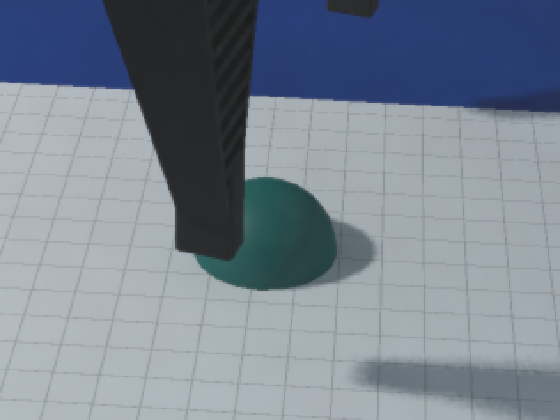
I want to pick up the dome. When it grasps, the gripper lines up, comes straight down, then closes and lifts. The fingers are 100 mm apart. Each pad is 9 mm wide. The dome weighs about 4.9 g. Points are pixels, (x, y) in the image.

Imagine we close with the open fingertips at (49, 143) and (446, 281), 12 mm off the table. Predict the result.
It slips out of the fingers as they lift.
